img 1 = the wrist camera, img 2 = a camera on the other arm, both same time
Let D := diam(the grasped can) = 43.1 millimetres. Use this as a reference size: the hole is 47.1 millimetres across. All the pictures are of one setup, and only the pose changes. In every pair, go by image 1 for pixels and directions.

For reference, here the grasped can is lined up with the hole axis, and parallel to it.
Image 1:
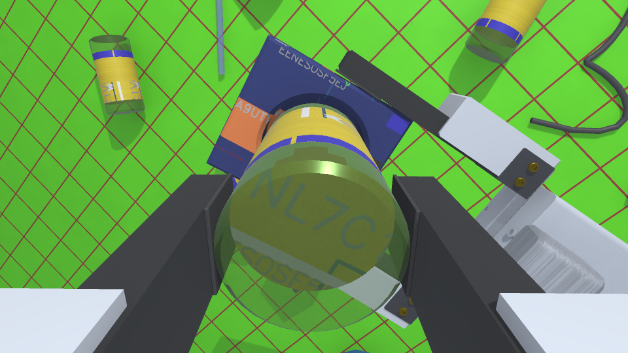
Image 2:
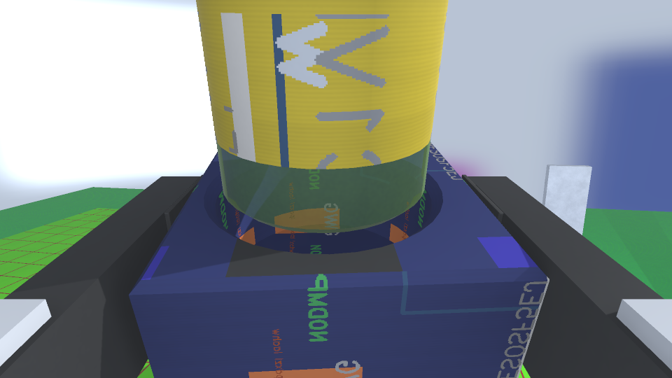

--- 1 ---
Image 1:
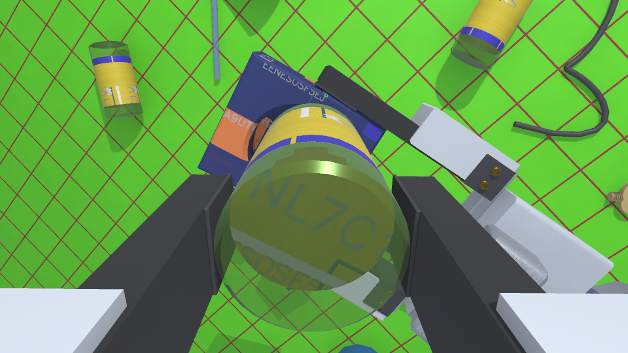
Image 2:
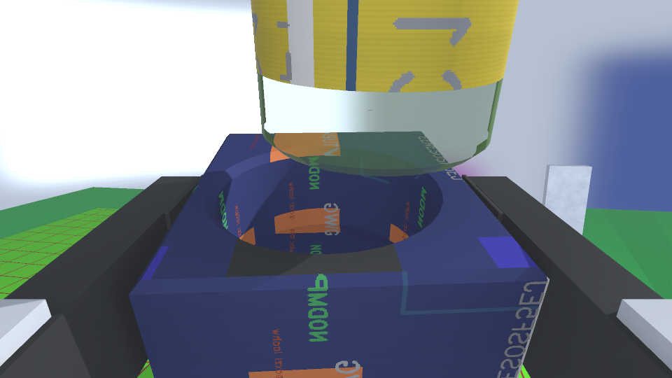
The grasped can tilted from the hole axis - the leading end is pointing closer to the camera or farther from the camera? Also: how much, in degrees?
0.0°

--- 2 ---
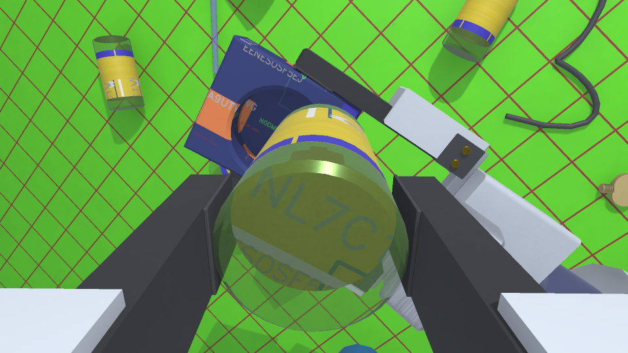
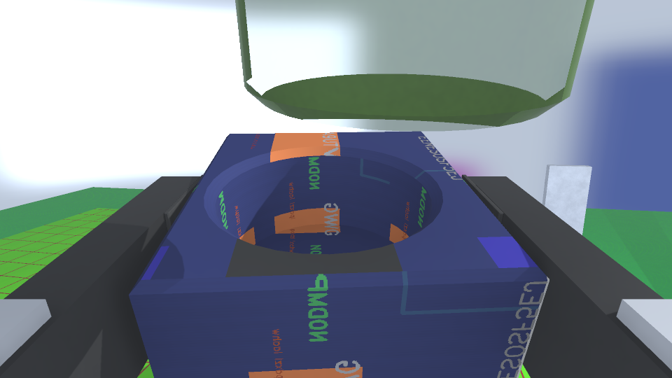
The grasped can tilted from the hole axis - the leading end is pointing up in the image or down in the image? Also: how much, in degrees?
0.1° down

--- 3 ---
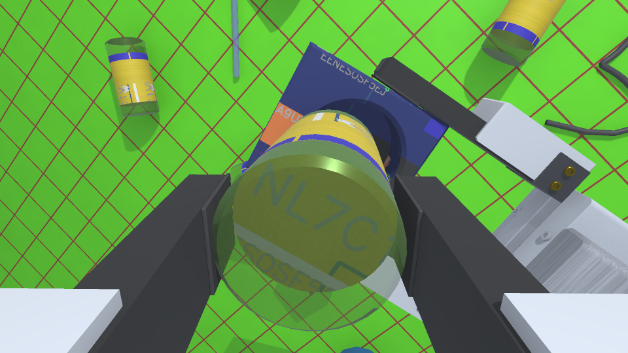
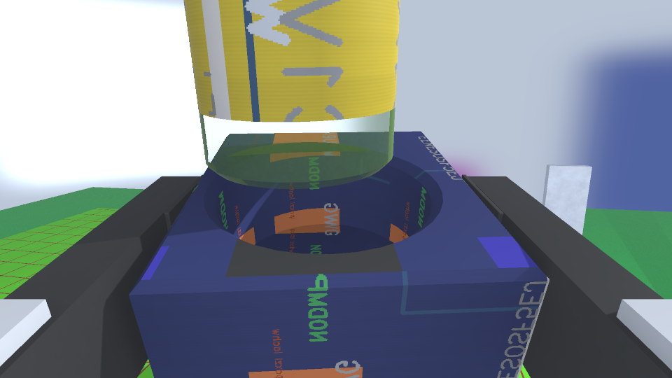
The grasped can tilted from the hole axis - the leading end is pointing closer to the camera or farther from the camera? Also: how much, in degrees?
3.9° farther

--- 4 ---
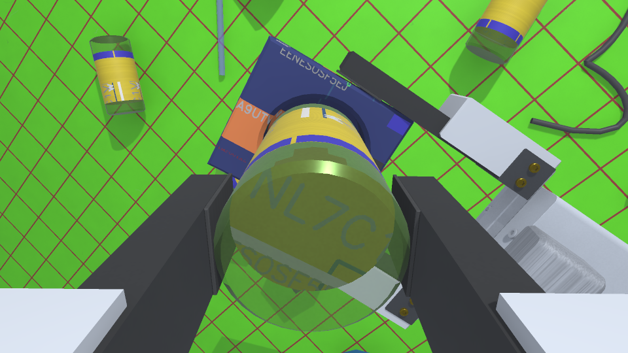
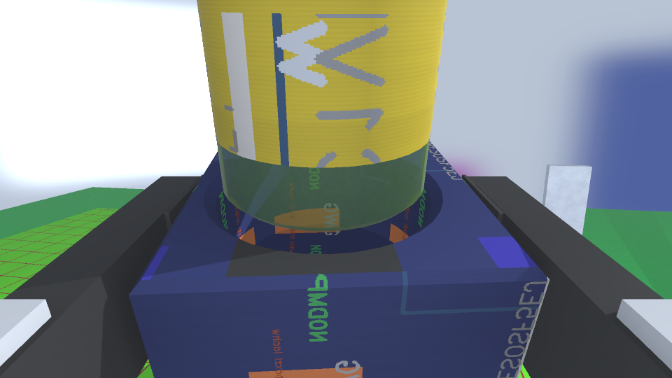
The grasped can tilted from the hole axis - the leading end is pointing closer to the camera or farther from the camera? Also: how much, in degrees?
0.1° farther
